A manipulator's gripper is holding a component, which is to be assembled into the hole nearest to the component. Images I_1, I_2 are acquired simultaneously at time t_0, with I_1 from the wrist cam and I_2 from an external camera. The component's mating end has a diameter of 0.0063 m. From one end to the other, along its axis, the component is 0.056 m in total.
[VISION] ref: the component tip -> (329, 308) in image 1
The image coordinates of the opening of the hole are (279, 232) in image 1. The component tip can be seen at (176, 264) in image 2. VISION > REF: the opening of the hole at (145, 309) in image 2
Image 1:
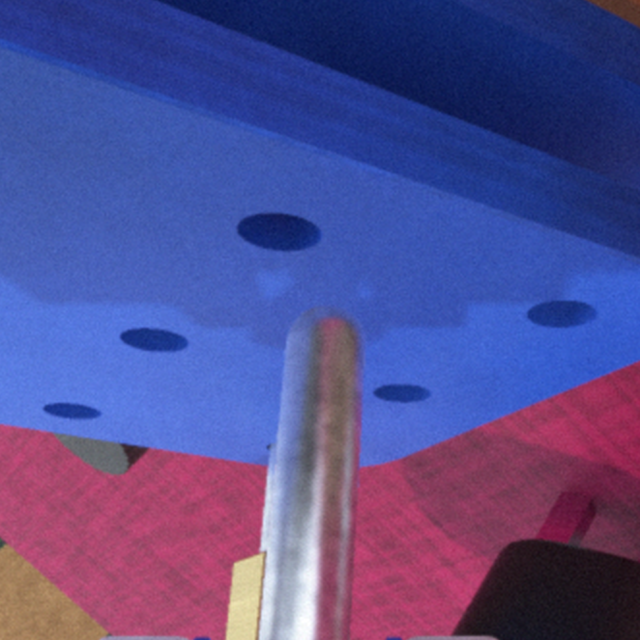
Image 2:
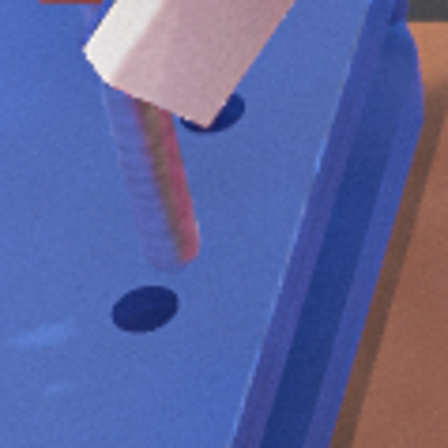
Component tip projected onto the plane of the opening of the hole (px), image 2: (190, 325)
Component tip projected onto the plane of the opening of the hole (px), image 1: (336, 215)
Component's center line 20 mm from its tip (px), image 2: (139, 112)

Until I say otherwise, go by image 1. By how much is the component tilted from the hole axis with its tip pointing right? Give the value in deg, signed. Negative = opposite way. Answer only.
0
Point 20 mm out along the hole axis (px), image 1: (256, 455)
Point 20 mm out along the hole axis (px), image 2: (108, 163)

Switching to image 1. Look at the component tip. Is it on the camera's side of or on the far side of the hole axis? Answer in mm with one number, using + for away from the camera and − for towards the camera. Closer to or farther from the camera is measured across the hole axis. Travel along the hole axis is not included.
-4

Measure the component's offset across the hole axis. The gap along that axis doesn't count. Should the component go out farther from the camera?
Yes
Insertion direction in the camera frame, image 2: [0.27, 0.60, 0.75]
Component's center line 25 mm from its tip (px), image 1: (304, 632)
